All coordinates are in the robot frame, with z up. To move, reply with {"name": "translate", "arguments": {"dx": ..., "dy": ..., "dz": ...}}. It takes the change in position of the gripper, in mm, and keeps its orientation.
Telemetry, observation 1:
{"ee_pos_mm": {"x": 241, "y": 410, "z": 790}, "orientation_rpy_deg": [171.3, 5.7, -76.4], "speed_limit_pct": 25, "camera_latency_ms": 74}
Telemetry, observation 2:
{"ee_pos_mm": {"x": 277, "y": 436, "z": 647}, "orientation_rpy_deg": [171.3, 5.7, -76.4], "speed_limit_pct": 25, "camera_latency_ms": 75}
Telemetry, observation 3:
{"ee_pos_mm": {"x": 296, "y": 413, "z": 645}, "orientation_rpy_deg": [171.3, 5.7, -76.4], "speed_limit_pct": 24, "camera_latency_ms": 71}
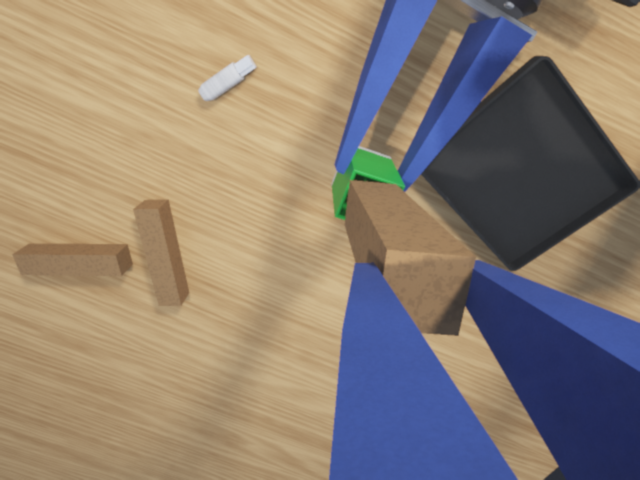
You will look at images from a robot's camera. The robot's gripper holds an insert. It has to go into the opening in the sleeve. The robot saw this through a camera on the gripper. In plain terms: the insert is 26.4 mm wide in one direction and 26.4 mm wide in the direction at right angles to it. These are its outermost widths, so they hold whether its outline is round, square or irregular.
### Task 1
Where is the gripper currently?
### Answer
{"x": 296, "y": 413, "z": 645}
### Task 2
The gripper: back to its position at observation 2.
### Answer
{"name": "translate", "arguments": {"dx": -19, "dy": 23, "dz": 2}}
